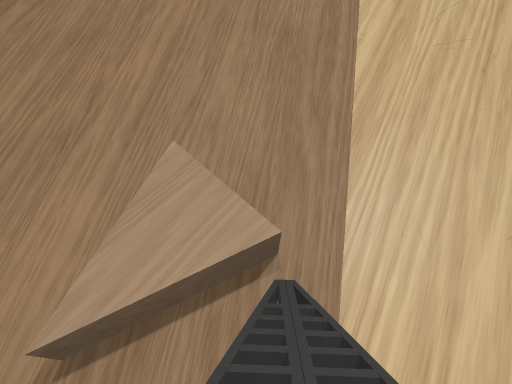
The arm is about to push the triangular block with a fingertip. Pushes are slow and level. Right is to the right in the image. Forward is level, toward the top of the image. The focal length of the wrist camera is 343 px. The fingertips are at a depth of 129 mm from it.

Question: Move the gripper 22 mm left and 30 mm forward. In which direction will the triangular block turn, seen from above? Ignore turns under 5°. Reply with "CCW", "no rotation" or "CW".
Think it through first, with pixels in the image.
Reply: The push goes from [284, 286] to [229, 214].
In the image, it goes mostly up.
The center of mass is at [174, 242].
The push's line passes right of the center of mass.
Pushing up, right of the center of mass, turns it counterclockwise.
Answer: CCW
